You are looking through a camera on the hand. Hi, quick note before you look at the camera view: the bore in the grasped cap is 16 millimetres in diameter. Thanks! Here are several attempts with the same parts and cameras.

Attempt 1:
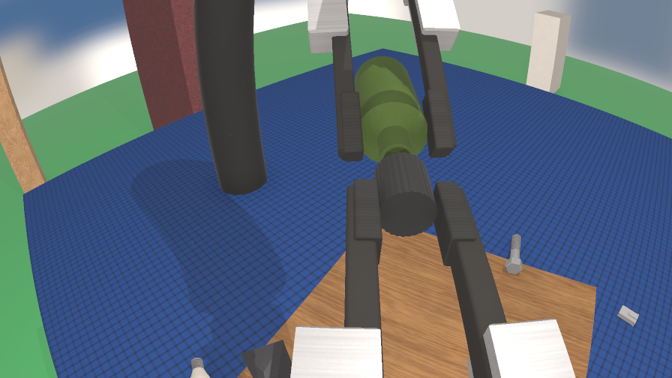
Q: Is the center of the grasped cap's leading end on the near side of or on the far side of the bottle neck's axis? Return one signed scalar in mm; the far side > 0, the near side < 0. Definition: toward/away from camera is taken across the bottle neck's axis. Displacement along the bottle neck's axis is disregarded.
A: 0.0
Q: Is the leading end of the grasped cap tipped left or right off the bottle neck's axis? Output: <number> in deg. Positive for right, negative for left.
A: 0
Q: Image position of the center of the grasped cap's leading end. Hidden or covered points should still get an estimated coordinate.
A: (400, 174)
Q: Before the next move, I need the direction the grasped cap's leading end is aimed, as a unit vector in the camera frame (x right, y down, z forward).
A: [0.03, -0.61, 0.79]

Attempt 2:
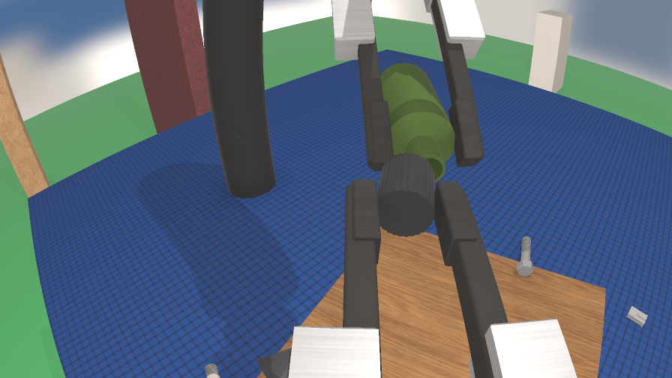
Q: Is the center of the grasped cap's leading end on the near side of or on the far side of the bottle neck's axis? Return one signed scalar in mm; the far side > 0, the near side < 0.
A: -5.4
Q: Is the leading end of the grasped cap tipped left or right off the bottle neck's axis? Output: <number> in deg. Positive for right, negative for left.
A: +9
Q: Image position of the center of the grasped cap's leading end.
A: (407, 175)
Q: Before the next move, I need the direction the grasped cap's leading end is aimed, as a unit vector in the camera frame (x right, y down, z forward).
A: [0.20, -0.59, 0.78]

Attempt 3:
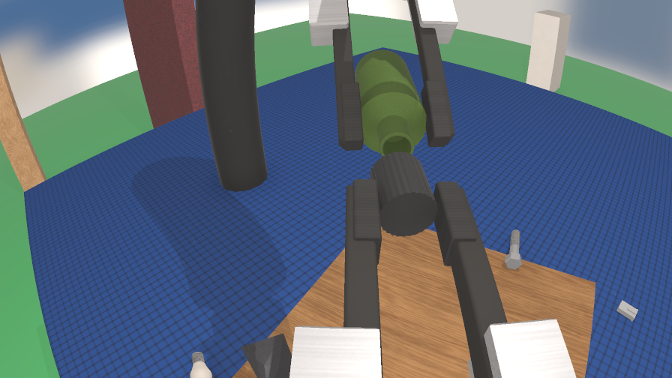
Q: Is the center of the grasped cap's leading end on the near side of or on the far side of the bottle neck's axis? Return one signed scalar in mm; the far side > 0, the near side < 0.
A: +1.5
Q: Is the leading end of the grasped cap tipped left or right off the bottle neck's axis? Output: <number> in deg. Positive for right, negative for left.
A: -5
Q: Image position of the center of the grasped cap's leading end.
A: (396, 173)
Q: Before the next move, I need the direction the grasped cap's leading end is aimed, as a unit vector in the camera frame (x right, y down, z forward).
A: [-0.06, -0.63, 0.77]

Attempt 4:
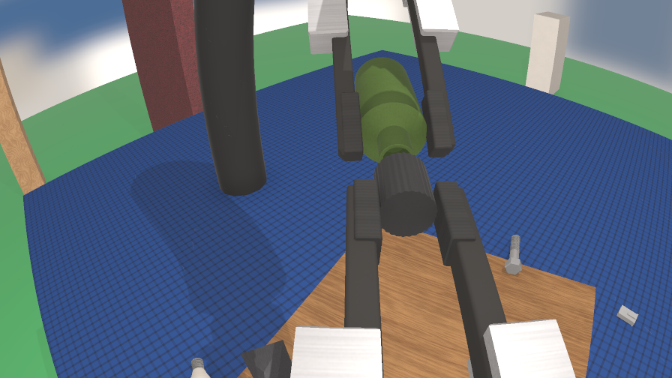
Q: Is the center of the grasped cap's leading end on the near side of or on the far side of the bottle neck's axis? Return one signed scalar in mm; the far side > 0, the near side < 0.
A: -0.5
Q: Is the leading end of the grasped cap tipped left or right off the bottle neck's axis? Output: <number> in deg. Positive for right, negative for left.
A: 0
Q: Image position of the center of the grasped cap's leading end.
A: (400, 175)
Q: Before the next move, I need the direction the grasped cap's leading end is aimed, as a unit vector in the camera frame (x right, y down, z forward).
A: [0.03, -0.61, 0.80]

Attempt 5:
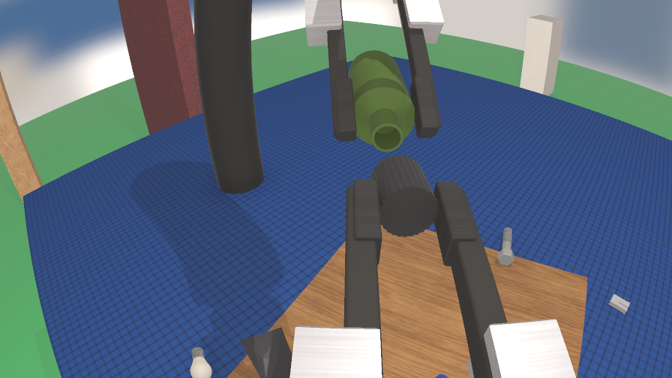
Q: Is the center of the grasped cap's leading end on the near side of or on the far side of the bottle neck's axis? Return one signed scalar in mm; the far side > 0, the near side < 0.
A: +1.7
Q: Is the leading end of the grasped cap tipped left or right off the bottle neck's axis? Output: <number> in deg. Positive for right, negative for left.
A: -5
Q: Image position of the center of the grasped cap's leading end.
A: (396, 178)
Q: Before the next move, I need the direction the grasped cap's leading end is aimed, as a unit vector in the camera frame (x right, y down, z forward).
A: [-0.04, -0.51, 0.86]

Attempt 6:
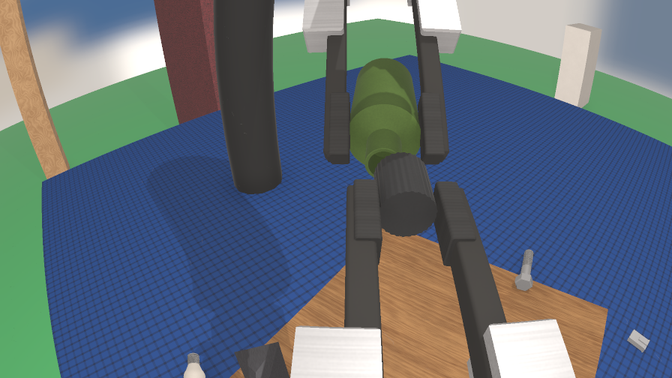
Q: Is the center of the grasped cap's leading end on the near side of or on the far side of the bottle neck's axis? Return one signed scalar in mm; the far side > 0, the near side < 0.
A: +2.8
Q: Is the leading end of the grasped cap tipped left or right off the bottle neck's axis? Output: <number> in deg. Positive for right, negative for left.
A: -5
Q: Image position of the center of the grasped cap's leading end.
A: (400, 174)
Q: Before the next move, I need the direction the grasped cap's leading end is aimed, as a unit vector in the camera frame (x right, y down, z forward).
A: [0.03, -0.61, 0.79]

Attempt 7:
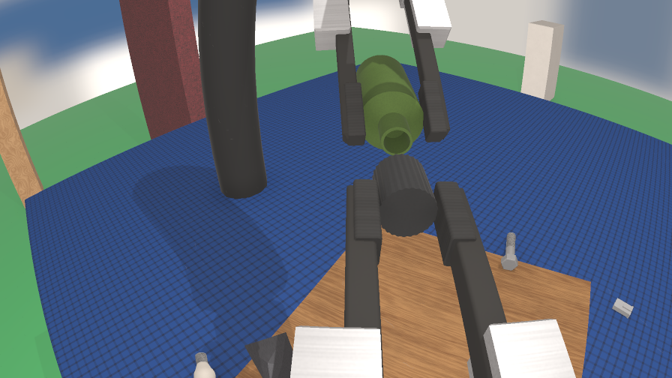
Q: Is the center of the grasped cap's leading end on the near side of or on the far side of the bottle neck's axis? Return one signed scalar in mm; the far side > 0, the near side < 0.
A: -0.8
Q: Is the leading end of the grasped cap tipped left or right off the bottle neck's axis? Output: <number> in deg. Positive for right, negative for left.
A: -2
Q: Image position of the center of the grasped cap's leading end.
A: (398, 177)
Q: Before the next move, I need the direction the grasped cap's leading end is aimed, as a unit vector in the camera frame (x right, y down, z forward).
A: [0.00, -0.54, 0.84]

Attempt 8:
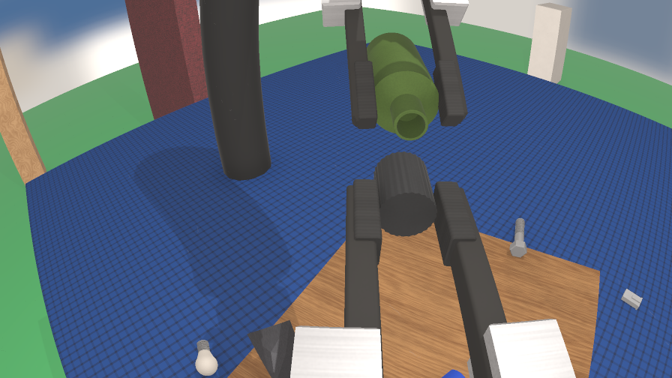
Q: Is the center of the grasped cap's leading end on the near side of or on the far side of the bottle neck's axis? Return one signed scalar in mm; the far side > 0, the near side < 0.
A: +7.8
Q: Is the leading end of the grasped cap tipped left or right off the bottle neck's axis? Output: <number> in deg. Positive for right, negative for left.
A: 0
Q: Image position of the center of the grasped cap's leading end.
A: (400, 173)
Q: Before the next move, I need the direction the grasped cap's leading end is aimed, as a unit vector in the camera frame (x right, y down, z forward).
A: [0.03, -0.63, 0.77]
